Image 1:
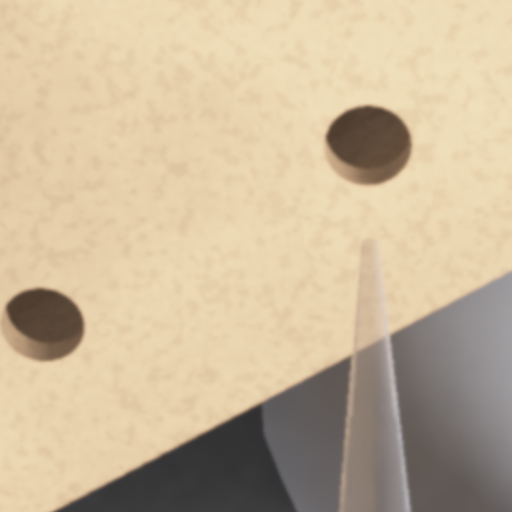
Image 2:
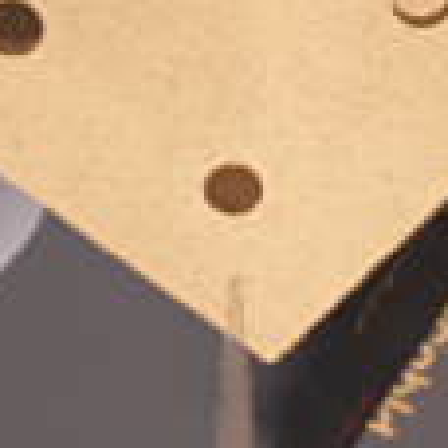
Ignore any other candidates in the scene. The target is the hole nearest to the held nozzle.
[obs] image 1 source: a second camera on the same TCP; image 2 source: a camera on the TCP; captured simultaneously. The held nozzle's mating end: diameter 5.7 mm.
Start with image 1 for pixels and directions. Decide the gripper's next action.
It's lined up and straight, so push it straight in.
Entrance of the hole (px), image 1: (367, 145)
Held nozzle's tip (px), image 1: (369, 244)
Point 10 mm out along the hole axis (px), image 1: (368, 204)
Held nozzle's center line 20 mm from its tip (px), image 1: (372, 394)
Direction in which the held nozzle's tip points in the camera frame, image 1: [0.01, -0.50, 0.87]
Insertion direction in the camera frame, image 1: [0.01, -0.50, 0.87]
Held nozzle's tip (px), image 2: (234, 278)
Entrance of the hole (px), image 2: (233, 189)
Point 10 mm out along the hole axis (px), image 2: (233, 241)
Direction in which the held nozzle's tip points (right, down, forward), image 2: [0.00, -0.46, 0.89]
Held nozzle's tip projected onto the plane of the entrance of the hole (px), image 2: (235, 189)
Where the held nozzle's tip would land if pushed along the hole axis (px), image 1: (368, 143)
